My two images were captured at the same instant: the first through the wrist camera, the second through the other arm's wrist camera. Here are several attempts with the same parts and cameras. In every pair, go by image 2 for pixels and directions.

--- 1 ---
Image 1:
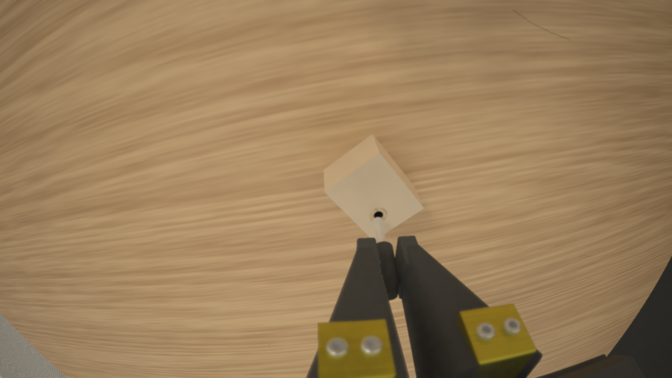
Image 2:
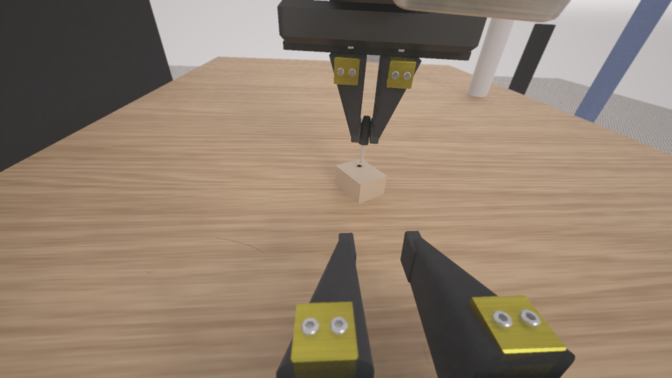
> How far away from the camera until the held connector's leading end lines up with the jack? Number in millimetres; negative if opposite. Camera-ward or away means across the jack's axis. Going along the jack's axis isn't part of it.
1.1
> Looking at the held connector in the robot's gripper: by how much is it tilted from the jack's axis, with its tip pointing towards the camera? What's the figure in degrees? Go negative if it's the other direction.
6
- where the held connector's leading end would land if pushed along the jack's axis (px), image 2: (360, 166)
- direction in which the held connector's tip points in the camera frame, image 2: [-0.07, 0.87, 0.49]

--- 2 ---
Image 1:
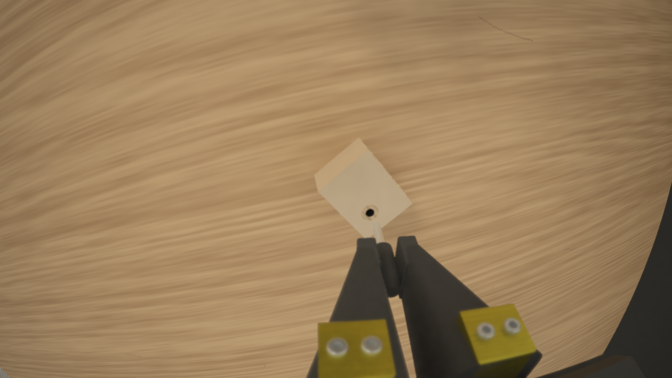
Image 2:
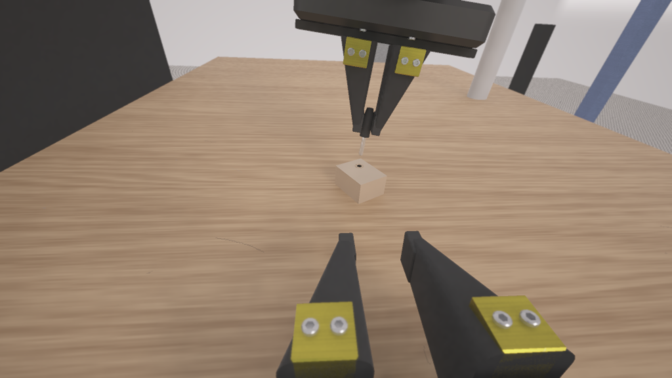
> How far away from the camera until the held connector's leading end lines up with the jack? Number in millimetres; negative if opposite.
0.0
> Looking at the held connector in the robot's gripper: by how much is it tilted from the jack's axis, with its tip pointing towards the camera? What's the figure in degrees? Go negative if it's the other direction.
6
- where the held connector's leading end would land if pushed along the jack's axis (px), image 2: (359, 166)
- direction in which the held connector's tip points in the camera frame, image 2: [-0.14, 0.85, 0.50]

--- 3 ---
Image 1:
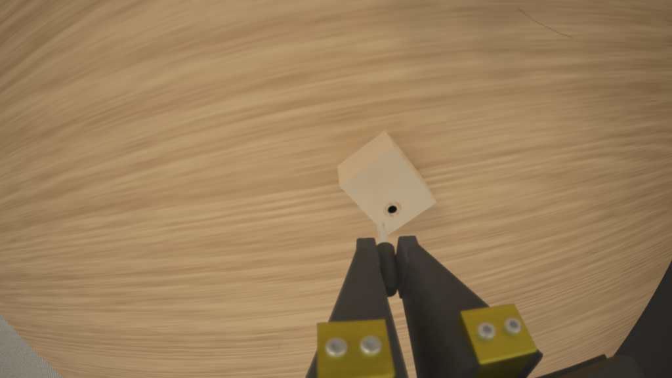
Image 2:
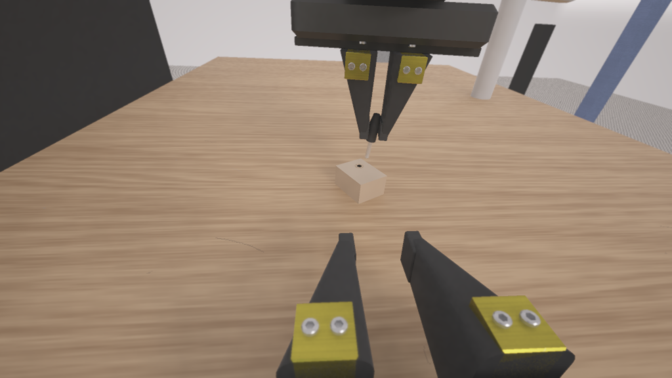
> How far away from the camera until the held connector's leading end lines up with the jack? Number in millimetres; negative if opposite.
-4.4
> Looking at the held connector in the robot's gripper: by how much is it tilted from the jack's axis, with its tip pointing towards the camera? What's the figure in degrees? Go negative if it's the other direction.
-1
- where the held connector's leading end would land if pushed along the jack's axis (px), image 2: (365, 164)
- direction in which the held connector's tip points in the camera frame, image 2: [-0.13, 0.79, 0.60]

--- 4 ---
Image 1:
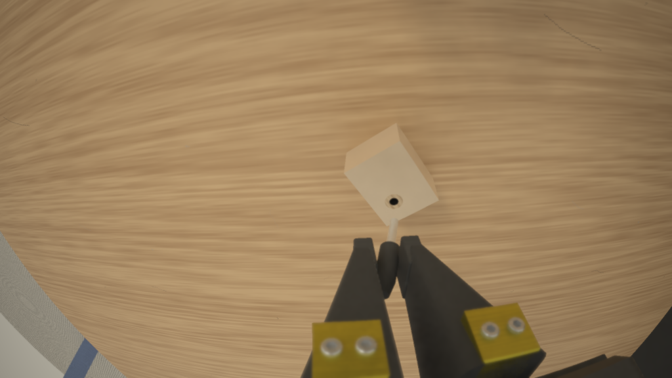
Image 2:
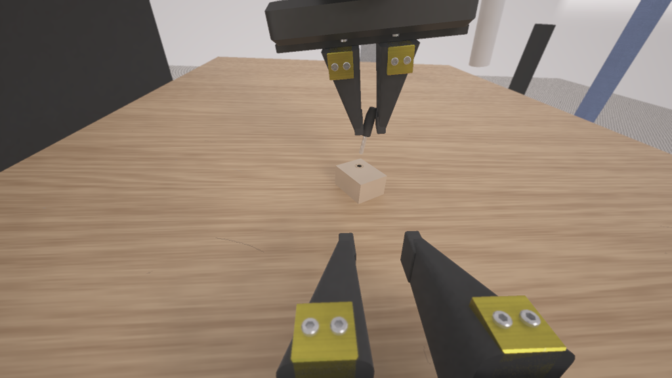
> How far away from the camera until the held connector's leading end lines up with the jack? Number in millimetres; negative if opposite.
-1.8
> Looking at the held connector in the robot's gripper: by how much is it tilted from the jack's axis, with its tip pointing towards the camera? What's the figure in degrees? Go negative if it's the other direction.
4
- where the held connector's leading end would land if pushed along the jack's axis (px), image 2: (359, 165)
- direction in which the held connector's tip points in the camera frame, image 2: [-0.19, 0.83, 0.52]

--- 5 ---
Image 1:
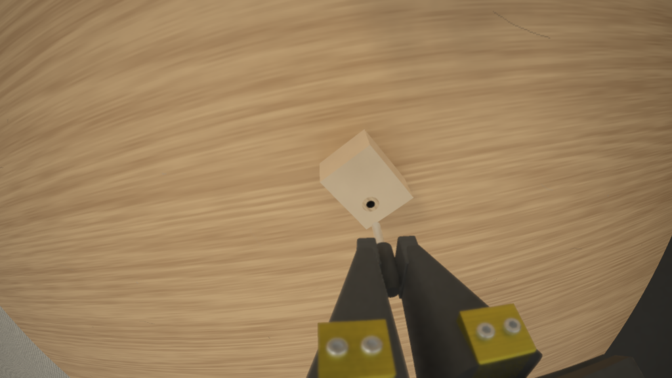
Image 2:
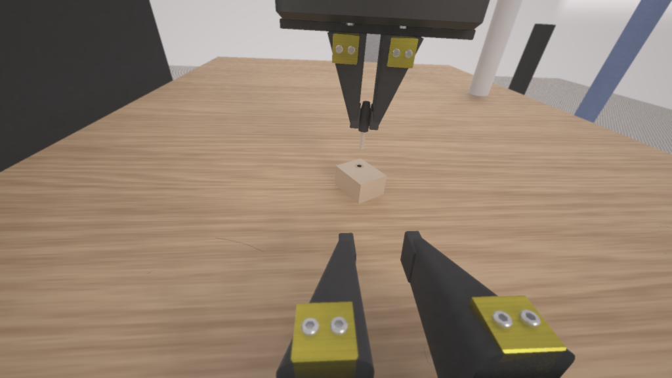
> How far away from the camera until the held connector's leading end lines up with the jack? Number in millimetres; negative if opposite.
0.0
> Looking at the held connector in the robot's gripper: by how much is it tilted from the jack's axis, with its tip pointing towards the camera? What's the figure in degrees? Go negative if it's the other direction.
0
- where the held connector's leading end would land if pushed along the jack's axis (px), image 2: (359, 166)
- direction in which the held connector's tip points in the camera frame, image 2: [-0.05, 0.82, 0.58]

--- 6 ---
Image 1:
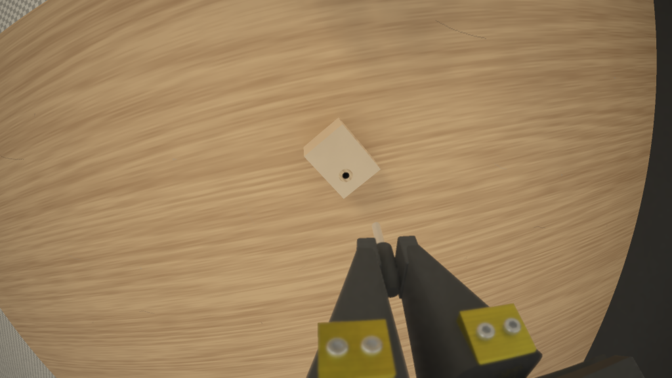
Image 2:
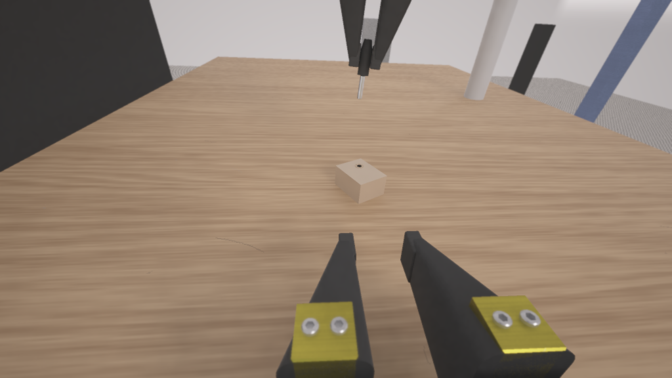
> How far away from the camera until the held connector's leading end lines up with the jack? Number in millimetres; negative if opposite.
-1.0
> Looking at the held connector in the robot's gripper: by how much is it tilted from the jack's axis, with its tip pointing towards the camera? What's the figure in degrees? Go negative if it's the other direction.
7
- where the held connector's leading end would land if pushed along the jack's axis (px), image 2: (352, 164)
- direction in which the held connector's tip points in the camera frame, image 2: [-0.11, 0.87, 0.48]
